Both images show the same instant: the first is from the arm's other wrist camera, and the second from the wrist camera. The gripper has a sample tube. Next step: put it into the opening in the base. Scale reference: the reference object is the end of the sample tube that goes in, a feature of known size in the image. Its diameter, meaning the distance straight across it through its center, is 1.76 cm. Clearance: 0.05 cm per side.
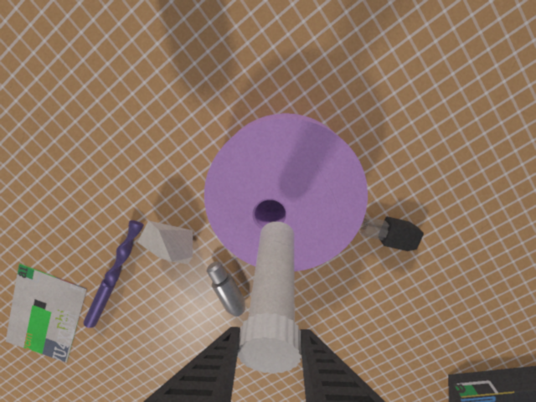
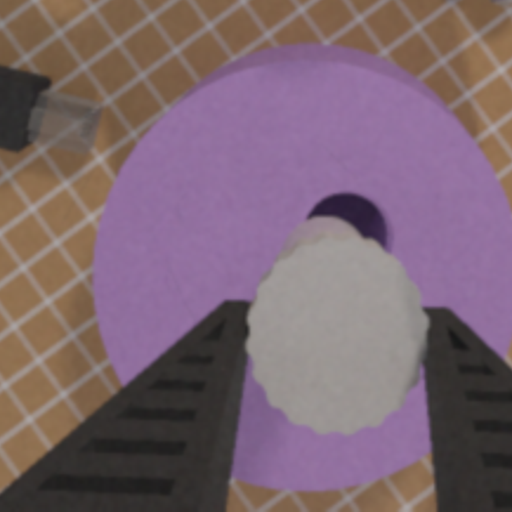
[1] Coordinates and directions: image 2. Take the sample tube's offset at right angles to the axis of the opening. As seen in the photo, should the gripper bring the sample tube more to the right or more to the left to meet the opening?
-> It should bring it more to the right.
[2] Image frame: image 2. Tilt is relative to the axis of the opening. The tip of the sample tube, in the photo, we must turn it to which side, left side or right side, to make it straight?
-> right
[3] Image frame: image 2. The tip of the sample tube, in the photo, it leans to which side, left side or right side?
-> left
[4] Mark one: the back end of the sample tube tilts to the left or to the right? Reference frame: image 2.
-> right
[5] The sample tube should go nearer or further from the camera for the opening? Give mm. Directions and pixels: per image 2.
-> Further, 1.8 mm.
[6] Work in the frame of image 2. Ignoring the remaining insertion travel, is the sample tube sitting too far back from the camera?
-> No.
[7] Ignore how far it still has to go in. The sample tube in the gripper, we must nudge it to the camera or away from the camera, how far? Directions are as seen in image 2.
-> Away from the camera, 1.8 mm.
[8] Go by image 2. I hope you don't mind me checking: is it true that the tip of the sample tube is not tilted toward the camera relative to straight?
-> Yes
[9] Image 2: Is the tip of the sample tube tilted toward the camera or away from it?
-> away
